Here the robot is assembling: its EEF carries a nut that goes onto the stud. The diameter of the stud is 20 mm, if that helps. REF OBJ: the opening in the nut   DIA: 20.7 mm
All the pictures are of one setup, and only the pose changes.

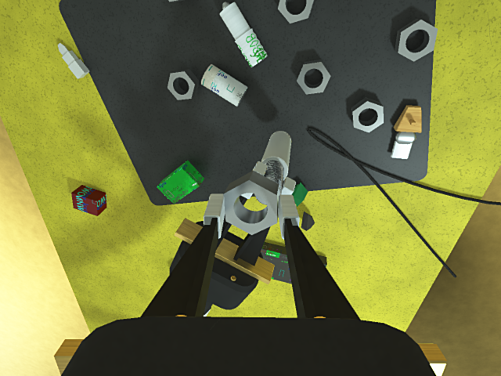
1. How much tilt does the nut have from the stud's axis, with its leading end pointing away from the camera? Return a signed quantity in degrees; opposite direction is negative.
0

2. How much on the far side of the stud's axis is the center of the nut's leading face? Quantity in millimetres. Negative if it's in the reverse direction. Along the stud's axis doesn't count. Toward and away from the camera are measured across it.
-4.4

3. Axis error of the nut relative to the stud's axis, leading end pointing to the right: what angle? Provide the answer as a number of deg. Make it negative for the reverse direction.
0
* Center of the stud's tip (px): (267, 193)
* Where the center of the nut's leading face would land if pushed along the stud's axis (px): (258, 185)

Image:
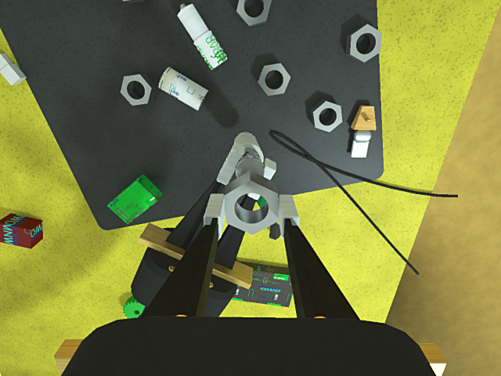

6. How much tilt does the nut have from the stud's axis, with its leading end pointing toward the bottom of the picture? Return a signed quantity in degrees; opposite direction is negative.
-8

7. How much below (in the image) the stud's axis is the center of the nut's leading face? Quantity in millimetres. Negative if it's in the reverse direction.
15.0

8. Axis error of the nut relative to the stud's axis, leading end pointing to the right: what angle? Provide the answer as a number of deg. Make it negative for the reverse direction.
3
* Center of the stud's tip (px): (250, 171)
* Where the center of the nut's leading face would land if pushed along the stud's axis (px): (251, 193)

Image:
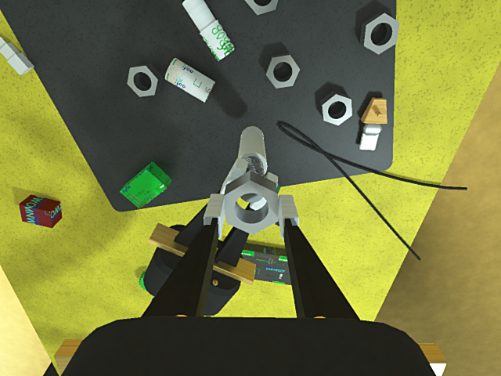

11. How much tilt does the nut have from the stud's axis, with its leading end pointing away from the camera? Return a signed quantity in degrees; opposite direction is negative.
0

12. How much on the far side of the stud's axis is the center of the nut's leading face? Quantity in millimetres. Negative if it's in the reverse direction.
0.0

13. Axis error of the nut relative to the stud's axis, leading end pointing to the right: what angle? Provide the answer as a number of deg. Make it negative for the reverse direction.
0
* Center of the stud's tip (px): (251, 190)
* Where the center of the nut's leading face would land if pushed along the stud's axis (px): (251, 190)

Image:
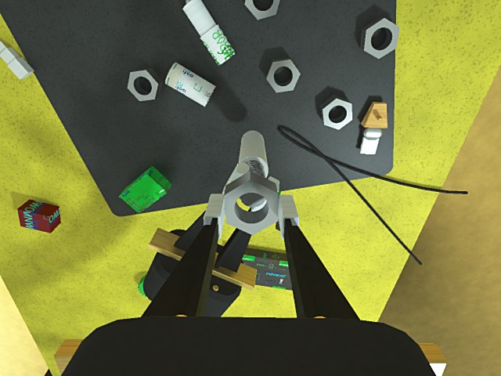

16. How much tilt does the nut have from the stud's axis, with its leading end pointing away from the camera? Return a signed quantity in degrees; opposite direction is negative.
1

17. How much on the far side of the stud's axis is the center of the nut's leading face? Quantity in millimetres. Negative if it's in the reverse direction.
-1.4

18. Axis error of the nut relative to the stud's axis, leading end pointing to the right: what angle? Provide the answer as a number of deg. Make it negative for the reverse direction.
0
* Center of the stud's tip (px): (253, 194)
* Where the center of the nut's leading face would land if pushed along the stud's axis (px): (251, 192)

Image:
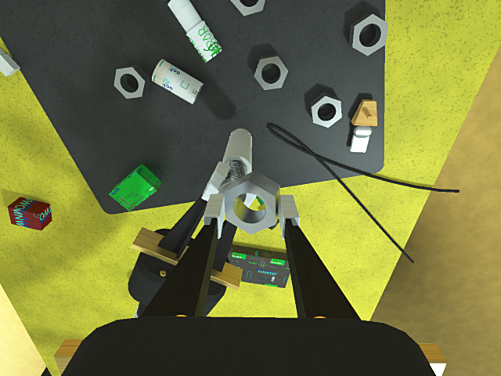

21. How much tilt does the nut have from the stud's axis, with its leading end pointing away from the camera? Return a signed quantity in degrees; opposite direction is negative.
-2

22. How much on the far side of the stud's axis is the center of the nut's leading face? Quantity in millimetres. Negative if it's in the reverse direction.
-2.7

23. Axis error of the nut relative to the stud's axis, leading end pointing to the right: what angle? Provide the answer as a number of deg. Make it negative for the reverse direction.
14
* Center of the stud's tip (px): (232, 195)
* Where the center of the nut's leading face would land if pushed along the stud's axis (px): (256, 193)

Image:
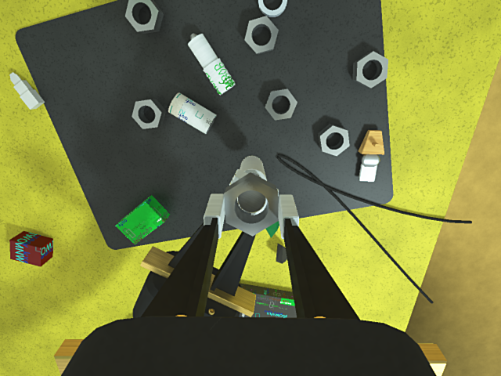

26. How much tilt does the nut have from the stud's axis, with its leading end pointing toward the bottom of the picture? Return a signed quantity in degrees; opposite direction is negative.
0

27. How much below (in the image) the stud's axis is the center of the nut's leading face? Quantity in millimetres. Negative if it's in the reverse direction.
0.0

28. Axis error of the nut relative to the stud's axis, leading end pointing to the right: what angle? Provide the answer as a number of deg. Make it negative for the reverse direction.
0
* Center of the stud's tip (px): (251, 199)
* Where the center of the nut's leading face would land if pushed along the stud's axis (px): (251, 199)

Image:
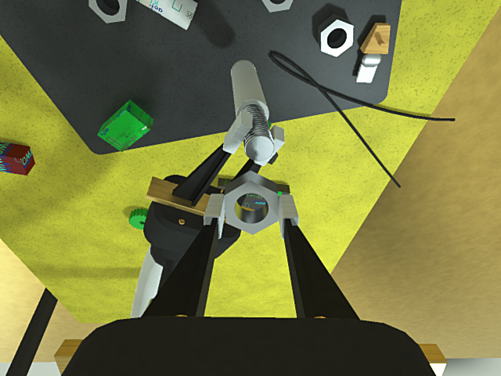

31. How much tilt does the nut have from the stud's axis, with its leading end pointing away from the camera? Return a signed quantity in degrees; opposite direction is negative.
16

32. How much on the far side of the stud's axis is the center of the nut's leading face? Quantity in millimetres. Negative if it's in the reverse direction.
25.0

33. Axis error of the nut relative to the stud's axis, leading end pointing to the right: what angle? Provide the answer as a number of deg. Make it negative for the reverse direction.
3
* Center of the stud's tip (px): (259, 148)
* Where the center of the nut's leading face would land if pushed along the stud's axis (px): (249, 181)

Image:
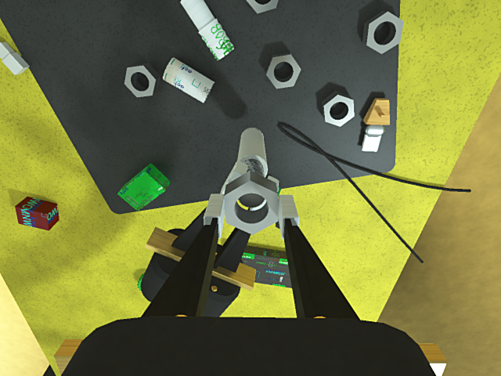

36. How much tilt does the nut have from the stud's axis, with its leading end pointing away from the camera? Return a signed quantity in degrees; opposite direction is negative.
0

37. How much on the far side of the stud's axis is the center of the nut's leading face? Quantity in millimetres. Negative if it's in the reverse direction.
0.0

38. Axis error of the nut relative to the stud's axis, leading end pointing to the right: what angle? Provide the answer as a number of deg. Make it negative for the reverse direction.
0
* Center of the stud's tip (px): (251, 195)
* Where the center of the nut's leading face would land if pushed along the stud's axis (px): (251, 195)
